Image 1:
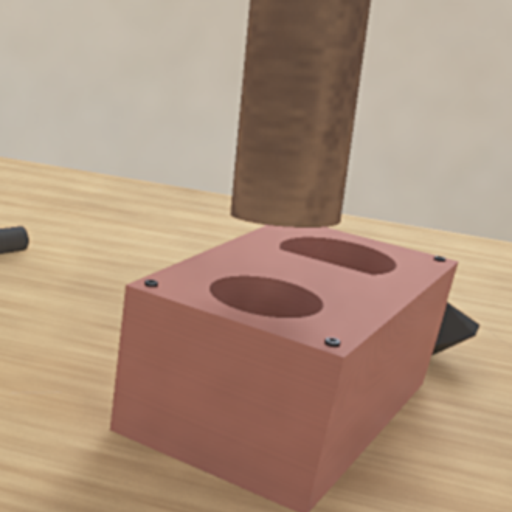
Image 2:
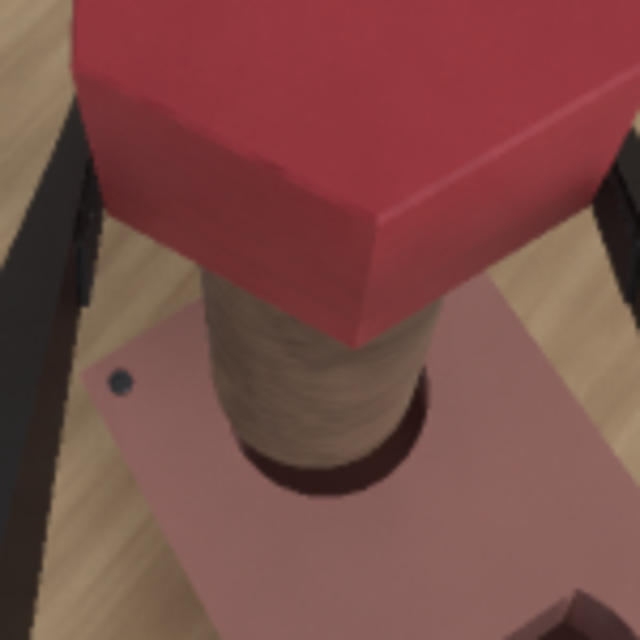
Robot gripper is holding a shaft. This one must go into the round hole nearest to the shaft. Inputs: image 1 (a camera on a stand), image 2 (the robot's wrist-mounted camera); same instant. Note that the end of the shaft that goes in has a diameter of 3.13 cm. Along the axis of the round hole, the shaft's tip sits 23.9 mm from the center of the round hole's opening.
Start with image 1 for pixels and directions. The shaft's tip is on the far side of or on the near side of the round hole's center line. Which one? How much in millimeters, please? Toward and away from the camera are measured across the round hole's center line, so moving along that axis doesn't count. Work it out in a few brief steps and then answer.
Image 1: lower end at (284, 217), round hole at (266, 295)
Image 2: lower end at (313, 362), round hole at (325, 390)
Let g be the gap along the axis, d the offset away from image 1's camera, and s the offset to the right in image 1
s ≈ 1.1 mm
In image 1 it looks 22.8 mm out along the axis: 0.94 g + 0.34 d = 22.8
In image 2 it looks 4.5 mm out along the axis: 0.24 g - 0.8 d - 0.55 s = 4.5
Solving: g = 24.0 mm, d = 0.8 mm
Answer: Far side, 0.8 mm

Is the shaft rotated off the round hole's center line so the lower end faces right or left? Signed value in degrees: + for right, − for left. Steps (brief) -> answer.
Lower end at (284, 217)
50 mm back along its center line: (306, 29)
If it were straight, that would be at (320, 30)
The difference has a component of 14.4 px left
At about 3.87 px/mm, that's 14.4 / 3.87 = 3.7 mm
Its upper end leans asin(3.7 / 50) = 4° that way, so its lower end points right
Answer: 4

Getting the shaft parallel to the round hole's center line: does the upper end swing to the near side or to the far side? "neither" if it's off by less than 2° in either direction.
Near side

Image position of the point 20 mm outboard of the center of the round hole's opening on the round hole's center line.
(278, 230)

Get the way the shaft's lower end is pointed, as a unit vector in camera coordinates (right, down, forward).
[-0.04, 0.94, 0.35]

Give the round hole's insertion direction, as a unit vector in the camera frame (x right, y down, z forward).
[-0.09, 0.89, 0.44]

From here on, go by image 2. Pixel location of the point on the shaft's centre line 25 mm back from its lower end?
(318, 315)

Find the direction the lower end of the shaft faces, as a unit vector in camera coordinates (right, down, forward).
[0.00, 0.49, 0.87]

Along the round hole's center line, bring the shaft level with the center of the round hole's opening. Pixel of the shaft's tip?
(326, 399)

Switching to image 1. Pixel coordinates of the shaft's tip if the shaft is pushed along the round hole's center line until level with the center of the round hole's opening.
(269, 295)

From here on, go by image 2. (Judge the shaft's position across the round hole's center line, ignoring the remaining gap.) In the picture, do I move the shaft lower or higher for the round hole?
Move it higher in the picture.

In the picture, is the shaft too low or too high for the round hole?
It's too low in the picture.
